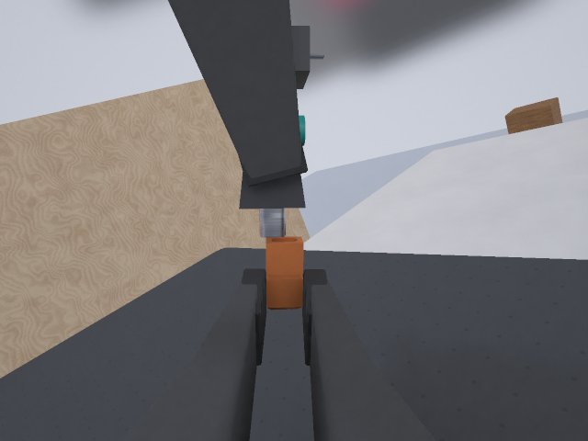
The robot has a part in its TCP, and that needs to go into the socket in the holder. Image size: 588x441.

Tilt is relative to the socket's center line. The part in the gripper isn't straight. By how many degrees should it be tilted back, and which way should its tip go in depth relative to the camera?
8°, tip away from the camera
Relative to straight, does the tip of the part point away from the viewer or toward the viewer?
toward
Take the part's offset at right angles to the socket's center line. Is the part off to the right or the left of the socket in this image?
The left
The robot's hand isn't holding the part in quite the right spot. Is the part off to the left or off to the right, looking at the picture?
It's off to the left.
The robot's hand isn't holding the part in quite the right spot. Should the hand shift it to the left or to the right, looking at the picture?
It should shift it to the right.
